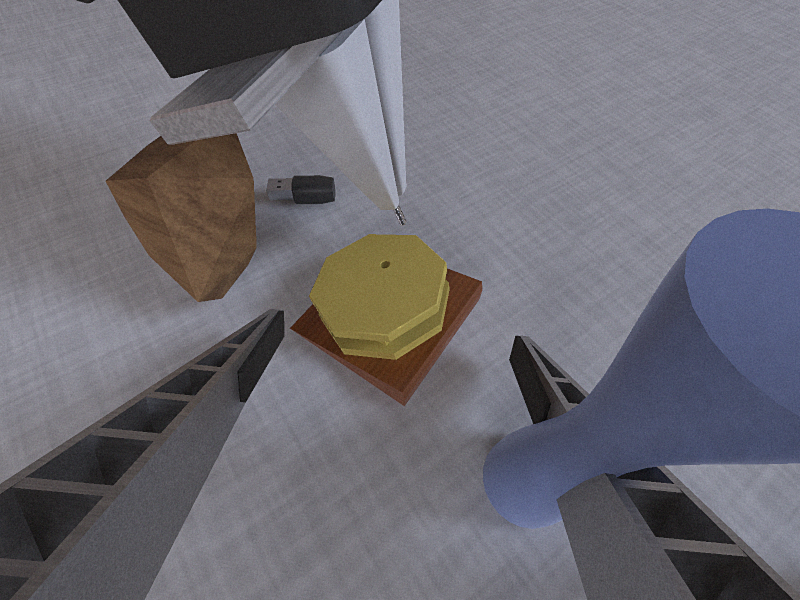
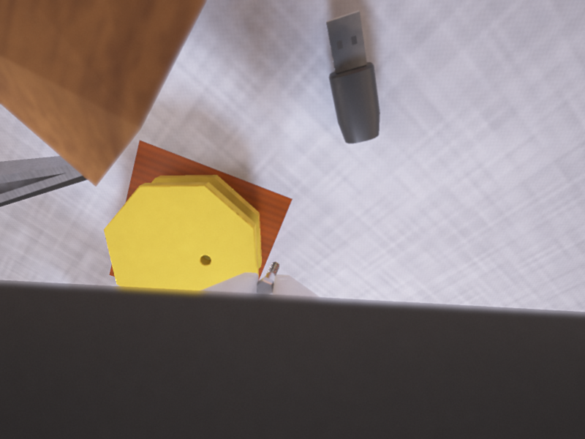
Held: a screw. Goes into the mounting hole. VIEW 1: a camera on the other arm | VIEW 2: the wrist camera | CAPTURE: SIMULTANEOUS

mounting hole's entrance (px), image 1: (385,264)
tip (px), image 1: (403,222)
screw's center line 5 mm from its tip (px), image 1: (399,214)
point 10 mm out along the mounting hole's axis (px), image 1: (379,244)
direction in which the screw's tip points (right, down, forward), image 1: [0.32, 0.53, 0.78]
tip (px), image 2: (275,265)
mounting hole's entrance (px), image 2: (205,260)
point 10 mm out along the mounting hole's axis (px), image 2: (196,275)
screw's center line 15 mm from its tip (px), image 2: (266,283)
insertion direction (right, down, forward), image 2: [0.00, -0.33, 0.94]
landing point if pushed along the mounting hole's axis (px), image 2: (275,265)
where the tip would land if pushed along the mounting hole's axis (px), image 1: (403,223)
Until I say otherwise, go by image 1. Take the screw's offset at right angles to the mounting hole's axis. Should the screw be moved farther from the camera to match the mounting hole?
No
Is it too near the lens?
No
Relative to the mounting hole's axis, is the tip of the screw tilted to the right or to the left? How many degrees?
right, 10 deg
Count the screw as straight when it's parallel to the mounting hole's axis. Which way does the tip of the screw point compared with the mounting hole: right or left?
Right
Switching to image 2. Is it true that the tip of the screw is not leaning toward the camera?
Yes
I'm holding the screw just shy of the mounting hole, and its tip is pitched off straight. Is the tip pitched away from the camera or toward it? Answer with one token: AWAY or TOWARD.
AWAY
